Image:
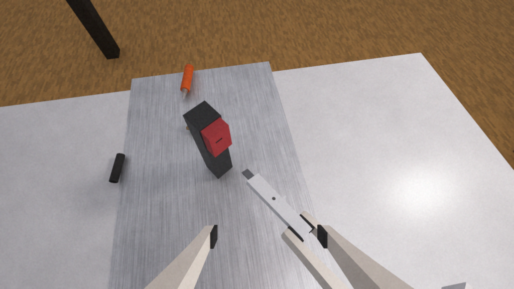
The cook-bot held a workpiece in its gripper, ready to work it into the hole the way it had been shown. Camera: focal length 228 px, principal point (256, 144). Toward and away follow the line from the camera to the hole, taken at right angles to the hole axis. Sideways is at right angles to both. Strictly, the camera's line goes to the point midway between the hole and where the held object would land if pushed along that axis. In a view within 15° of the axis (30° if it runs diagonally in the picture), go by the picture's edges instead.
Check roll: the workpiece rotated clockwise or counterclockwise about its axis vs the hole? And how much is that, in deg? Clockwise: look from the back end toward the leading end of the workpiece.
Unclear from this view: somewhere between 43° clockwise and 16° counterclockwise. I'd look again from closer, or from another side.
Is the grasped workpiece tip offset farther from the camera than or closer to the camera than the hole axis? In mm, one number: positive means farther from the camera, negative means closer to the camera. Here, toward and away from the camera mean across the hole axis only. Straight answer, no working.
-0.9
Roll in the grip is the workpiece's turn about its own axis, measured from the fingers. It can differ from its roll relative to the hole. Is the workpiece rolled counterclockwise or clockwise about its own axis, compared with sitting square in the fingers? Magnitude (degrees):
Unclear from this view: probably between 39° clockwise and 20° counterclockwise. I'd look again from closer, or from another side.
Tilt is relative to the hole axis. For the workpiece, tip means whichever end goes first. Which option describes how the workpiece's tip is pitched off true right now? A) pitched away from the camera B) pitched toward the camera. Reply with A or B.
A
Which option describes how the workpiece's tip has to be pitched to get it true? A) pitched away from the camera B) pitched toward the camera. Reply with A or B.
B
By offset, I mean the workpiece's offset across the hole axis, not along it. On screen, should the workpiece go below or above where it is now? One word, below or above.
above
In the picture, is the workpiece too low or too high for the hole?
It's too low in the picture.
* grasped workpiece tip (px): (244, 170)
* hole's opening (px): (218, 140)
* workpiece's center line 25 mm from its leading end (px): (263, 190)
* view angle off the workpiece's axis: 68°
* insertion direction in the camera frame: [-0.69, -0.63, 0.35]
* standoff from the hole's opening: 40.1 mm
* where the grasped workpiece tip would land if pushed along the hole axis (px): (216, 142)
